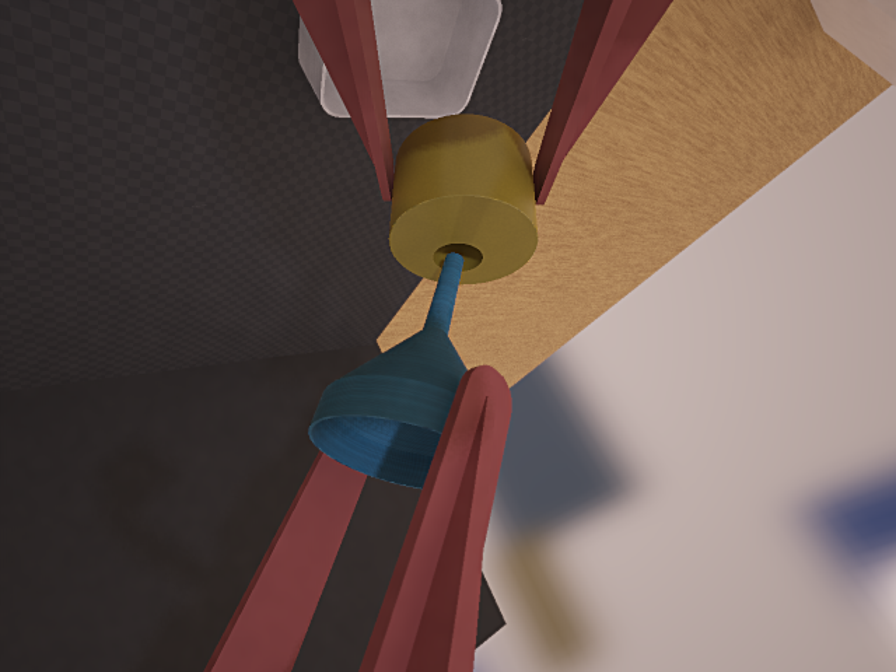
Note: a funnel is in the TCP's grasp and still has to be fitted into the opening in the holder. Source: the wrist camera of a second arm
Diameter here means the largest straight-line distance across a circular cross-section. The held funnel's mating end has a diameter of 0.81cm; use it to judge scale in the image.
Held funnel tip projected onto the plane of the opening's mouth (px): [454, 255]
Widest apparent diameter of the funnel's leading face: 19 px
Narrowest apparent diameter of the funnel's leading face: 13 px
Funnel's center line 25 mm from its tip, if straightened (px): [453, 325]
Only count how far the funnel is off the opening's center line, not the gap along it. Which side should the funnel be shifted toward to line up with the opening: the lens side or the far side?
the far side
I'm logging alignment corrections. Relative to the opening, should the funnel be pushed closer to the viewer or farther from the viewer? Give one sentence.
It should be pushed farther from the viewer.
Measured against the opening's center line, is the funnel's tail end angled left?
Yes
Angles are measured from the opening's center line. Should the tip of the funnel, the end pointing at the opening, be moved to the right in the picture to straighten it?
No
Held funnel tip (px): [454, 259]
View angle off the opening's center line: 56 deg
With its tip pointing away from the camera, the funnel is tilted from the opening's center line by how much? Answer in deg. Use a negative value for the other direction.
11
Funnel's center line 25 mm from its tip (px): [439, 316]
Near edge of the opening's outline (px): [458, 243]
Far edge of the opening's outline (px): [457, 271]
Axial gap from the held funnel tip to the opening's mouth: 2 mm
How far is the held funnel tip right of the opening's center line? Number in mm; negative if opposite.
-1
